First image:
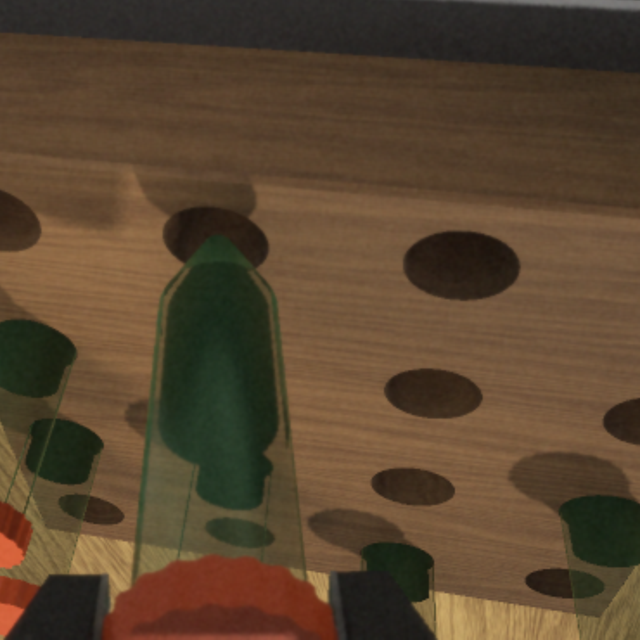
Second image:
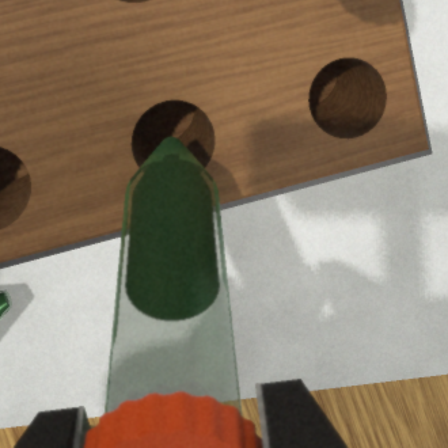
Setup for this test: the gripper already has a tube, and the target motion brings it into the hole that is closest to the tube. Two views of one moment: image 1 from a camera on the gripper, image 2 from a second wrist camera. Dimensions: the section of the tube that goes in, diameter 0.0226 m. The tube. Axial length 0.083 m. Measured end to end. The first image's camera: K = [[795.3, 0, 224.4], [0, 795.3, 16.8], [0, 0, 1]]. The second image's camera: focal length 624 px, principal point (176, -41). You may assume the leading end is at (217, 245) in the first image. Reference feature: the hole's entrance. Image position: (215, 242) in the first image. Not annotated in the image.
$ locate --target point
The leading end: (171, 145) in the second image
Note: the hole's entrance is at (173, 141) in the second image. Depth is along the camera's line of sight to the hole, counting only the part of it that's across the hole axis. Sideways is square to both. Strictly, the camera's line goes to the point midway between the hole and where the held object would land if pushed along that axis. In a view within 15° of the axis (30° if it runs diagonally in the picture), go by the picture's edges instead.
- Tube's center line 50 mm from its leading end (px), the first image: (218, 444)
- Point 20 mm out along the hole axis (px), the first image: (198, 327)
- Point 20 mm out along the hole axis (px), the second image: (183, 167)
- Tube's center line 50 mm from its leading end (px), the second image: (172, 303)
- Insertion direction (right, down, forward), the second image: [-0.12, -0.02, 0.99]
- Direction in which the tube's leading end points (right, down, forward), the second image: [-0.01, -0.34, 0.94]
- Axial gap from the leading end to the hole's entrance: 1 mm
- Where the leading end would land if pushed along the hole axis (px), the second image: (171, 144)
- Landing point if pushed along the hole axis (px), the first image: (218, 241)
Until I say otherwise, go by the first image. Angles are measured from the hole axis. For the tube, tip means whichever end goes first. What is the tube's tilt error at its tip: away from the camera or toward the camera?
The tip is off by 19° away from the camera.
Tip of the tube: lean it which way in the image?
Right
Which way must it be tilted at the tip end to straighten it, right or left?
right
